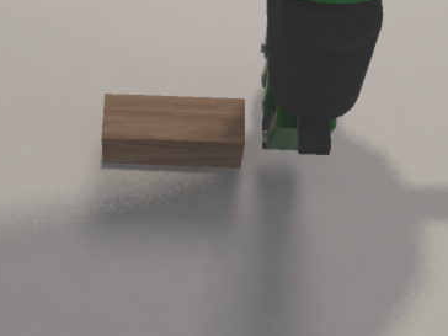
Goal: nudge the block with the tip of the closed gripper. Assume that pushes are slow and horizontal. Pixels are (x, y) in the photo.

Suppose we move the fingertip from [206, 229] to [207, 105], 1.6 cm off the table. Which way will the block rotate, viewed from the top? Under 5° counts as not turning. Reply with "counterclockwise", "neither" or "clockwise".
counterclockwise
